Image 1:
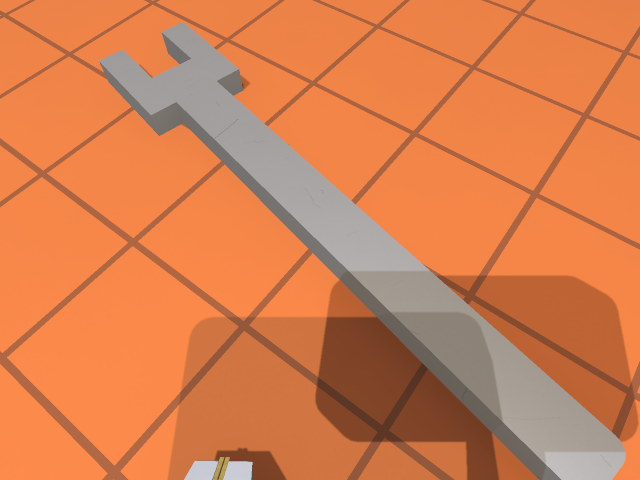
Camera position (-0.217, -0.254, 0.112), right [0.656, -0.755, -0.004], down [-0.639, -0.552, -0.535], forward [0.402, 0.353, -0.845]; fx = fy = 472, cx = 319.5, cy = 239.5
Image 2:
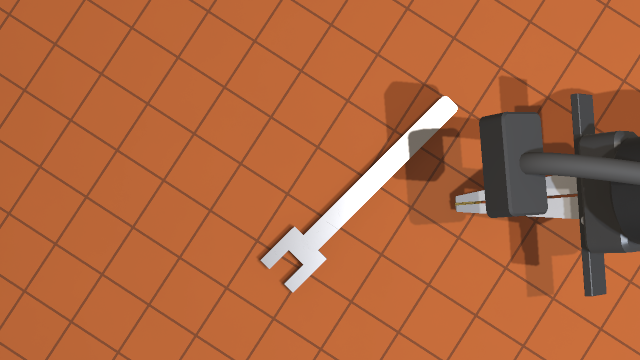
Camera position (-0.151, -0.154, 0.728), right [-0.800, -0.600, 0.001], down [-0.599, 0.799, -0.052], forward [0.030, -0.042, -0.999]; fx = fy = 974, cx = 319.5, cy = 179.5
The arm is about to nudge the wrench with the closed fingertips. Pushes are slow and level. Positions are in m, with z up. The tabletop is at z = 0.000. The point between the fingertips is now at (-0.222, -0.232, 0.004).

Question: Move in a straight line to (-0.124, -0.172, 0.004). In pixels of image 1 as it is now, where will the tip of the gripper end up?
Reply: (319, 97)

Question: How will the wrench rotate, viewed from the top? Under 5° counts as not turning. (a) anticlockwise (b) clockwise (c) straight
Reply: a
